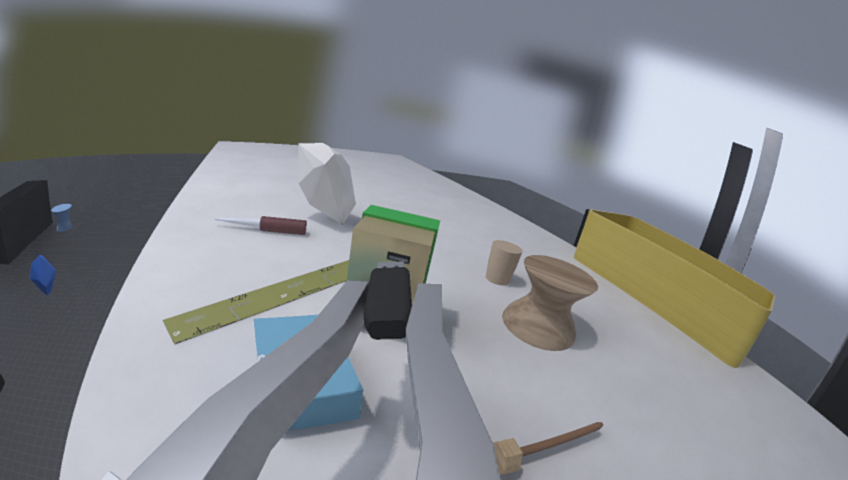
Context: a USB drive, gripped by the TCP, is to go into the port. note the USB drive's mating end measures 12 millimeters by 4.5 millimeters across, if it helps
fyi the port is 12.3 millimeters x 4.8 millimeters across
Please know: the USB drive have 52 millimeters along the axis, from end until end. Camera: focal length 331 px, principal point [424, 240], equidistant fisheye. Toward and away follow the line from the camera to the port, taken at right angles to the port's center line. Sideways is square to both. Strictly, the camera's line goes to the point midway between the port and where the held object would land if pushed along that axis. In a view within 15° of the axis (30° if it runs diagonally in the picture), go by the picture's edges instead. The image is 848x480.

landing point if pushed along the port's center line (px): [398, 250]
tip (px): [391, 266]
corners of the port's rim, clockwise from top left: [387, 251], [410, 256], [409, 264], [386, 259]
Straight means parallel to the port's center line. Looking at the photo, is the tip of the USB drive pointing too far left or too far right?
It's pointing too far left.
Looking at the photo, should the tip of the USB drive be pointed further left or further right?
It should be pointed further right.
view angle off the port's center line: 25°
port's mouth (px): [398, 257]
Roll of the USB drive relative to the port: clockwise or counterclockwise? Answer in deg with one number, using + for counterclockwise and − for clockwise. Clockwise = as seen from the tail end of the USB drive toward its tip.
+13
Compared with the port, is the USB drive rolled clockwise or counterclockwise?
counterclockwise
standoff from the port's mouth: 19.2 mm
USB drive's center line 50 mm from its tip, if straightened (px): [360, 329]
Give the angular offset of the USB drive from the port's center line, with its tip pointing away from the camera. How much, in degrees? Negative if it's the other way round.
+6
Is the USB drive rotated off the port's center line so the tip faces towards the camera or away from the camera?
away
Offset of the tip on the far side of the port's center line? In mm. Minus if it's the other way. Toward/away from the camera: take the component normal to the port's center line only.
-3.6
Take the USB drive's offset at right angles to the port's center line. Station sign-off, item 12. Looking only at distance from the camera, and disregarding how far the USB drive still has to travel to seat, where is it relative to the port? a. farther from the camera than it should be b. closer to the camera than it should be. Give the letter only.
b
